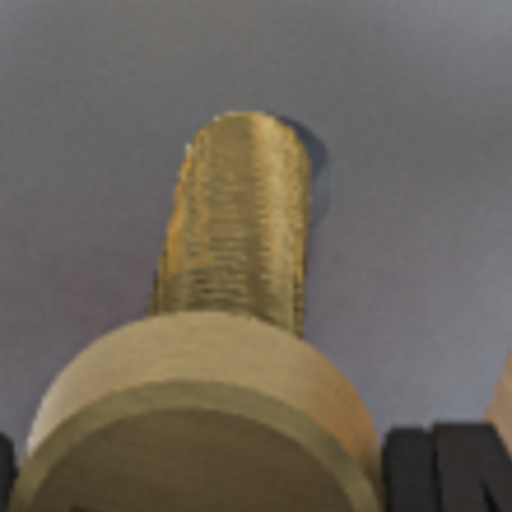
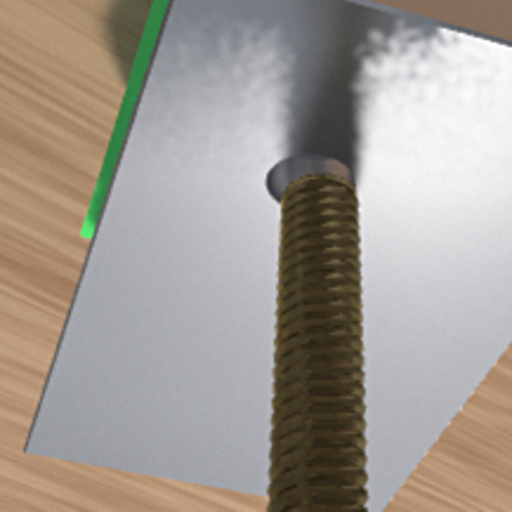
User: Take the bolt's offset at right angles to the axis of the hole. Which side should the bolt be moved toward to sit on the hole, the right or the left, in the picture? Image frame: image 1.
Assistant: right

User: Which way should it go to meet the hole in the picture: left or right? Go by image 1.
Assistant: Right

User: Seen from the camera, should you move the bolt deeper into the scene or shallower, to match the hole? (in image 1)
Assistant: Deeper

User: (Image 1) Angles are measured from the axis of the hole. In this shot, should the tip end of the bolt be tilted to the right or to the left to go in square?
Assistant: It should be tilted to the left.

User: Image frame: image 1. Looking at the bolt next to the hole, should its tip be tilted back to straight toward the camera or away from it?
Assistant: Its tip should be tilted back toward the camera.

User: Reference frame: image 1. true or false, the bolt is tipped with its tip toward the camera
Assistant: false

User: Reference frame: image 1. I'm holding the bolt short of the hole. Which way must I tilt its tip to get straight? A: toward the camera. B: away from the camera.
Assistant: A
